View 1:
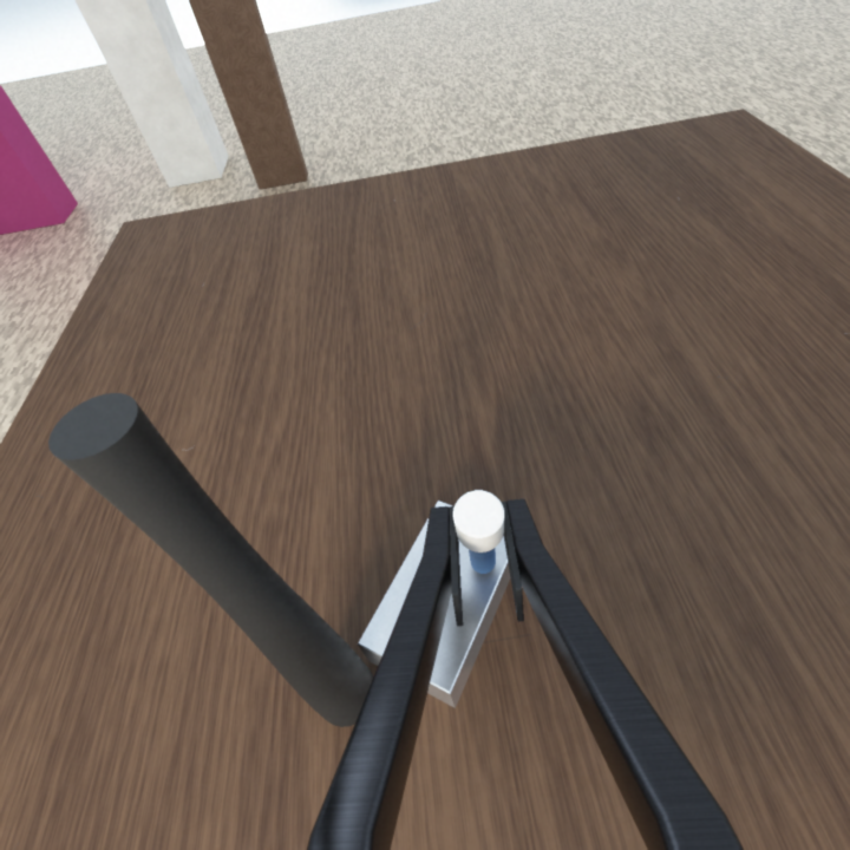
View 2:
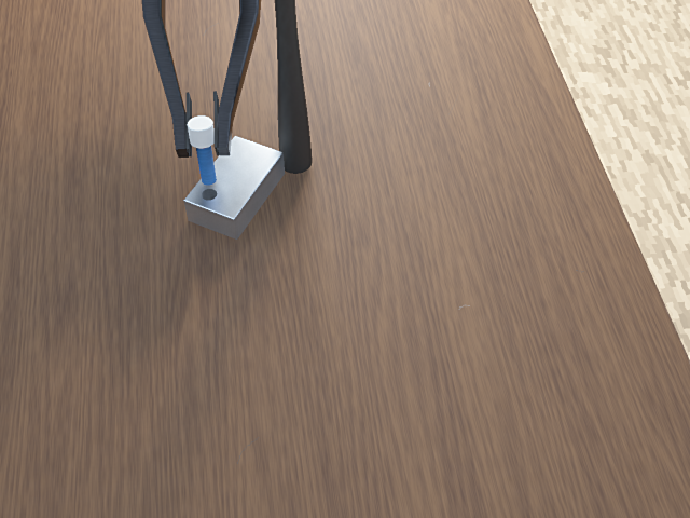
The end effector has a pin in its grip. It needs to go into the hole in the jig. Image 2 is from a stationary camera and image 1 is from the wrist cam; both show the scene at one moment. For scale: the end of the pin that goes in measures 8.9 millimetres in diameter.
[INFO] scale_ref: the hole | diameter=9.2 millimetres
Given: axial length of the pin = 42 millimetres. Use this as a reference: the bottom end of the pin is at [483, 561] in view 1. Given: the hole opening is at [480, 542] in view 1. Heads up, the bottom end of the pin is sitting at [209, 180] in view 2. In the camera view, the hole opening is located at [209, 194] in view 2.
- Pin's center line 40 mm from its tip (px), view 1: [478, 515]
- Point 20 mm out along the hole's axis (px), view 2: [204, 171]
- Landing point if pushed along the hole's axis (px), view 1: [483, 564]
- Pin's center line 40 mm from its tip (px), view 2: [200, 125]
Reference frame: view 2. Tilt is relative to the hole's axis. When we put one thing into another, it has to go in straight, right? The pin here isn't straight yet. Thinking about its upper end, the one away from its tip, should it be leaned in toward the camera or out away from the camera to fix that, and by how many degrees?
In toward the camera, 7 degrees.
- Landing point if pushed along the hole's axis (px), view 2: [209, 183]
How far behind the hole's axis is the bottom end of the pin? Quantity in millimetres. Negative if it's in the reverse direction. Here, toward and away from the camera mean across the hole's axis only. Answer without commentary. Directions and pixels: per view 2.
8.5
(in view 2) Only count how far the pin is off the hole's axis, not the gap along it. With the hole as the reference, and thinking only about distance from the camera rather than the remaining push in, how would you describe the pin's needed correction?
Closer to the camera
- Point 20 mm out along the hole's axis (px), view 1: [477, 514]
